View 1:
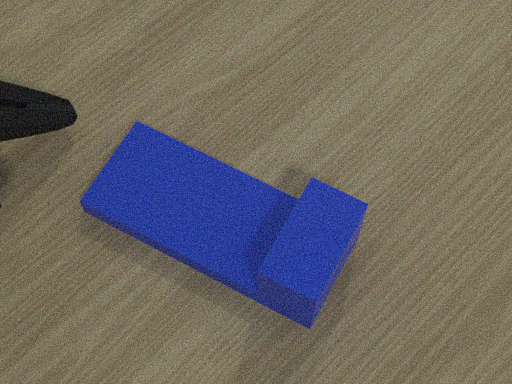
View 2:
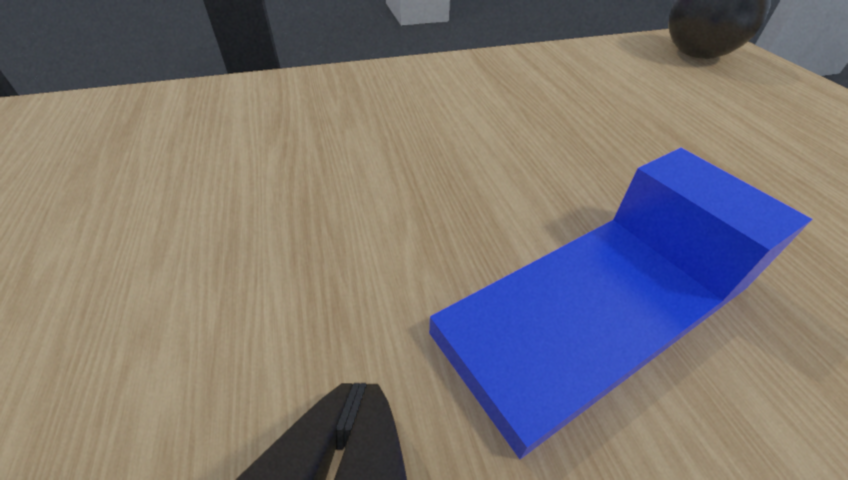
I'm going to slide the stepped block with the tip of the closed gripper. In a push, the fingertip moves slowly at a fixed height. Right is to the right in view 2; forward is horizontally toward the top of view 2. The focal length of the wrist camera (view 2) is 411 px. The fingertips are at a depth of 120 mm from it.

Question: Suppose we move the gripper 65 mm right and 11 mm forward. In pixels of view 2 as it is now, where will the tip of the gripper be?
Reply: (571, 357)

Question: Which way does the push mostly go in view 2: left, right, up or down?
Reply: right

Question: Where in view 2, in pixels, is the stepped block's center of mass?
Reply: (636, 271)

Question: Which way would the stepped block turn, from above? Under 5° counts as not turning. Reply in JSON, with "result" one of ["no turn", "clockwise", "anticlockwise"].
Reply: {"result": "anticlockwise"}
